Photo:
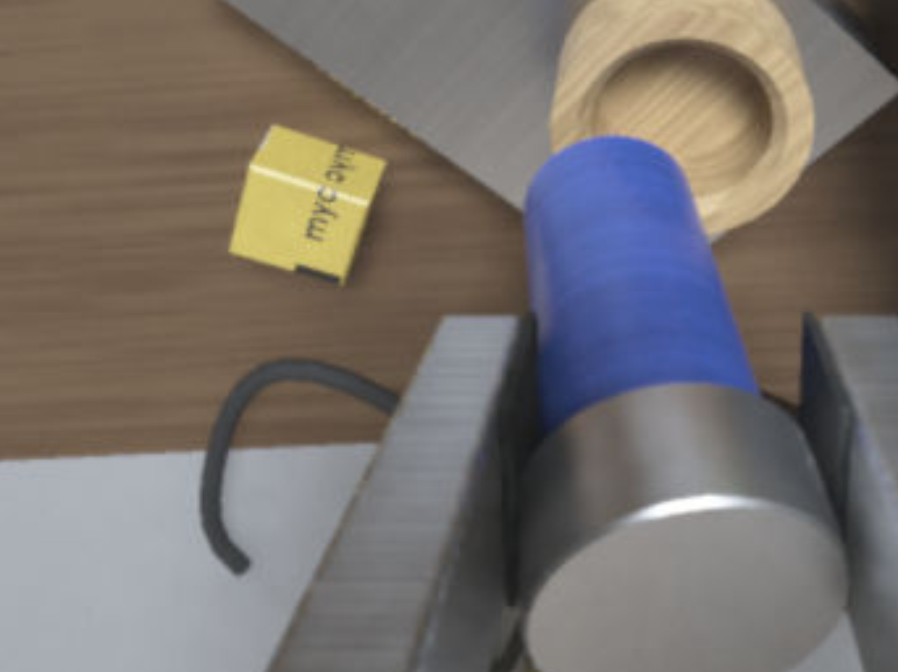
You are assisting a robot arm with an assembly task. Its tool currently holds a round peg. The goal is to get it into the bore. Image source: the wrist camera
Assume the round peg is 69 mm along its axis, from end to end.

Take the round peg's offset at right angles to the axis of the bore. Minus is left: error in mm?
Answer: -11.2 mm

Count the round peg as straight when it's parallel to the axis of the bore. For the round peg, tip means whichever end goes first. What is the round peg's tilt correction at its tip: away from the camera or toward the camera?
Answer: The tip needs 2° toward the camera.

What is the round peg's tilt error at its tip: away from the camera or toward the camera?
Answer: The tip is off by 2° away from the camera.

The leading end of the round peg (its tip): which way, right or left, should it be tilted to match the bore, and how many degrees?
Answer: Right, 9°

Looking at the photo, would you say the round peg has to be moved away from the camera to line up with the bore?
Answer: No

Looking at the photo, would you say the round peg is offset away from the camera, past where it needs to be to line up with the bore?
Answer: Yes

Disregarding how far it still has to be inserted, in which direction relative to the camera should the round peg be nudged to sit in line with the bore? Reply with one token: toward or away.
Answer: toward
